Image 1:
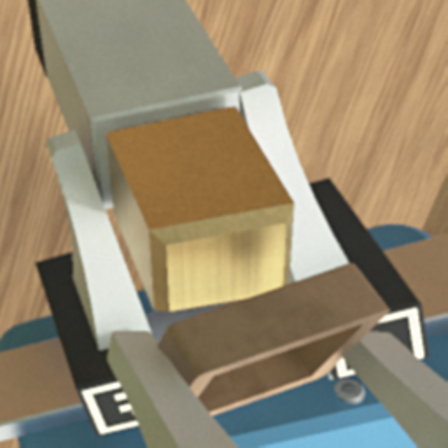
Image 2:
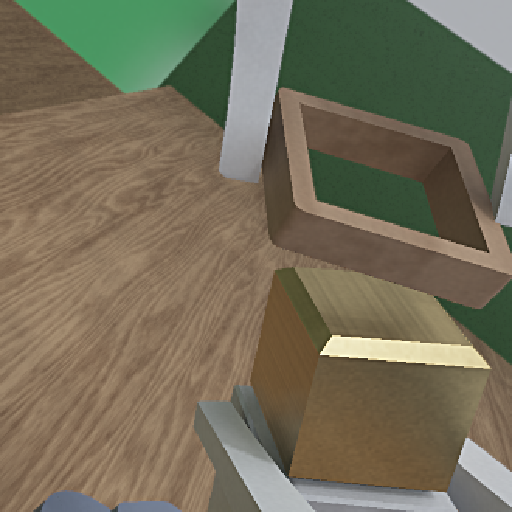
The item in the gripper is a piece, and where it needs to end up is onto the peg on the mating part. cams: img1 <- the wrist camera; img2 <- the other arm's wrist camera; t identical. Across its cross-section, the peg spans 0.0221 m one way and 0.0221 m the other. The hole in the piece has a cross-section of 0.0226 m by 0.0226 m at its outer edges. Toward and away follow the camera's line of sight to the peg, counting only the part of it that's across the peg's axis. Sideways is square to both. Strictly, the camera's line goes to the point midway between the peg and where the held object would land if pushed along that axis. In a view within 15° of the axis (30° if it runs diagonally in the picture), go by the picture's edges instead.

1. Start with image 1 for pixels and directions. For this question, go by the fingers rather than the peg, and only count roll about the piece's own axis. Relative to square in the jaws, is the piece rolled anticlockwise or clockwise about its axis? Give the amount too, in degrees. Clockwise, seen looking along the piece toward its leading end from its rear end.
anticlockwise, 9°
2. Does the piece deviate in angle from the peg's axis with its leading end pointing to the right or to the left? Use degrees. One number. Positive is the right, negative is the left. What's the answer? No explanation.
-7
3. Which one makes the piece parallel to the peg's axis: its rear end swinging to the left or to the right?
left
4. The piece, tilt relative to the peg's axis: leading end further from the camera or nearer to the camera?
nearer
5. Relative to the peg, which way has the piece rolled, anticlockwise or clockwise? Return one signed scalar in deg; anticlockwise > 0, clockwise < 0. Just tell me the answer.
-7
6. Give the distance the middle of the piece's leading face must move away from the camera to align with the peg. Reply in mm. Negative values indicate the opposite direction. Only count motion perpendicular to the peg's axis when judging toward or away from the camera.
5.0
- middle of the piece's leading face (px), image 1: (235, 329)
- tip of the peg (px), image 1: (225, 269)
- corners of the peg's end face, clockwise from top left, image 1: (166, 245), (286, 223), (282, 292), (169, 311)
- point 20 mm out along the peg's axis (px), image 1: (280, 377)
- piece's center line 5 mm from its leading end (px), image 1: (255, 360)
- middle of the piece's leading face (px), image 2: (359, 208)
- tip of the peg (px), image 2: (376, 303)
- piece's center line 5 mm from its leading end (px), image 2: (378, 184)
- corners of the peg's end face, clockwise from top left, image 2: (293, 266), (415, 275), (472, 346), (332, 335)
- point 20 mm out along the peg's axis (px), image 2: (410, 183)
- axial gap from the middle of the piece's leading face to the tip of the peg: 13.6 mm
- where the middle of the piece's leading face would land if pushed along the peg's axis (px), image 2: (339, 286)
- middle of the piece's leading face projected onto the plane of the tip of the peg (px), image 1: (200, 257)
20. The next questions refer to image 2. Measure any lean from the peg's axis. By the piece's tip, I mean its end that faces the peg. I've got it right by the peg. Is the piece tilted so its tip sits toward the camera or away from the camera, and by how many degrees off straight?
Tip away from the camera, 10°
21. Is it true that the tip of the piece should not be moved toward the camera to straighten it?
No
